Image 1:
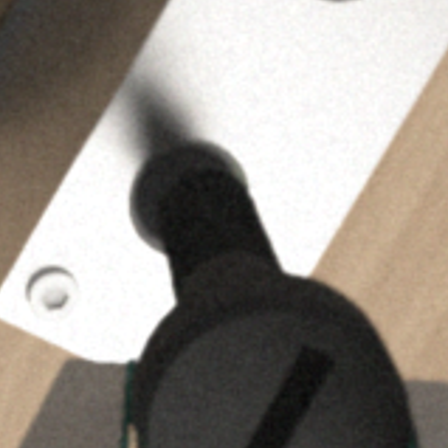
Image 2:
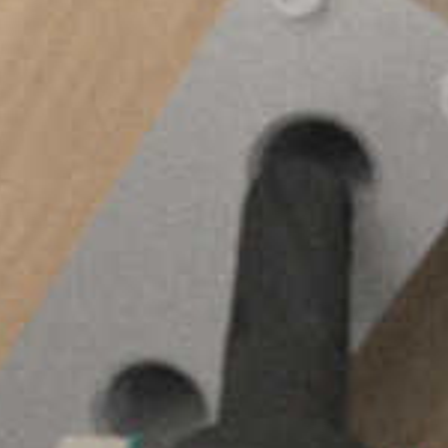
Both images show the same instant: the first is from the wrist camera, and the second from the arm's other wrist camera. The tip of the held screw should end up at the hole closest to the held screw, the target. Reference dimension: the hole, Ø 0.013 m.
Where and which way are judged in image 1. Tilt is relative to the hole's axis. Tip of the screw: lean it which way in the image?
Left
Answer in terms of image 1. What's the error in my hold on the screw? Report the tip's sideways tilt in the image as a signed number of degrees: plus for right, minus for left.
11°
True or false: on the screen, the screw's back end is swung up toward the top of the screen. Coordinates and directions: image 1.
True
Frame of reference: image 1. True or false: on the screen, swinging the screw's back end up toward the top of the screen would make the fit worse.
True
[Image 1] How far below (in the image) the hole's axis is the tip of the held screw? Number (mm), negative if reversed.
-1.0
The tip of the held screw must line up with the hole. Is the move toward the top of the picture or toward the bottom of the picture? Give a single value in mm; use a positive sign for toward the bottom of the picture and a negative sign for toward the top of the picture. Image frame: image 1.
1.0
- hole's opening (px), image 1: [188, 200]
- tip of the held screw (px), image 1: [206, 215]
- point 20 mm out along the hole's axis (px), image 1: [234, 261]
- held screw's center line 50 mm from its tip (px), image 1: [246, 343]
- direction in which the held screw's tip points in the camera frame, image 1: [0.03, -0.19, 0.98]
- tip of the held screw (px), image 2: [297, 206]
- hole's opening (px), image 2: [313, 177]
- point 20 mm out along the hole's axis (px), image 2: [273, 231]
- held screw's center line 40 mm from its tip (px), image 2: [284, 385]
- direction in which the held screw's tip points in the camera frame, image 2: [0.16, -0.39, 0.91]
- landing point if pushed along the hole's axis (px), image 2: [312, 185]
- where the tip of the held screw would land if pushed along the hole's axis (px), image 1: [189, 192]
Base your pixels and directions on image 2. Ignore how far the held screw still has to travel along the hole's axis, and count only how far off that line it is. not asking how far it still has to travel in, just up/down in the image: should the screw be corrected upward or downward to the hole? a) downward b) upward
b
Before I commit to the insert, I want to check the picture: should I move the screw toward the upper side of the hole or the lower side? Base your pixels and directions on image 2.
Move it toward the upper side in the picture.
